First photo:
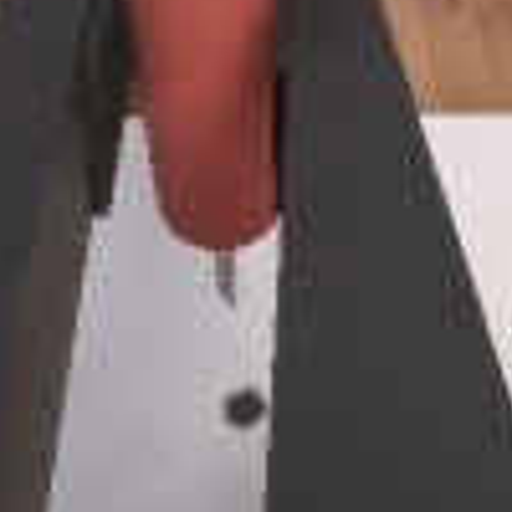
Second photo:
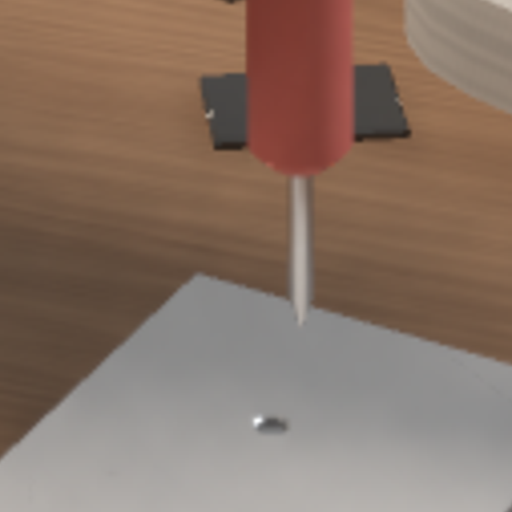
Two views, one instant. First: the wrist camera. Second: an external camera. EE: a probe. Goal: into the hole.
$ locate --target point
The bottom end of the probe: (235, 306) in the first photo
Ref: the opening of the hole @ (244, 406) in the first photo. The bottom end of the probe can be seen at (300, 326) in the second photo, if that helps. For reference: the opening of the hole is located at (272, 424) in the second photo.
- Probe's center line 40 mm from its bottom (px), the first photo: (209, 67)
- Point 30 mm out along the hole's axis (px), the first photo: (221, 255)
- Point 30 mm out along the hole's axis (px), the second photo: (273, 179)
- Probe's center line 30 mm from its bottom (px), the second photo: (299, 69)
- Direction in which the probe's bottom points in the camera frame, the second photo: [0.04, 0.77, 0.64]
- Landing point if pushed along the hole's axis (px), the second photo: (299, 432)
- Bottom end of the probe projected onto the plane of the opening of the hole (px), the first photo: (244, 370)
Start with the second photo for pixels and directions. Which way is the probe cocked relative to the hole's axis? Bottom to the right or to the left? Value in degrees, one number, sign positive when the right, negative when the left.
1
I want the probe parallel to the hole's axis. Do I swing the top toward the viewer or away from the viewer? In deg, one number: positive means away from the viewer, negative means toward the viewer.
1
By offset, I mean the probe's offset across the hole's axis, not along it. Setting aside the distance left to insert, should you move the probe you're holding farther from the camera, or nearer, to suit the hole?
Farther
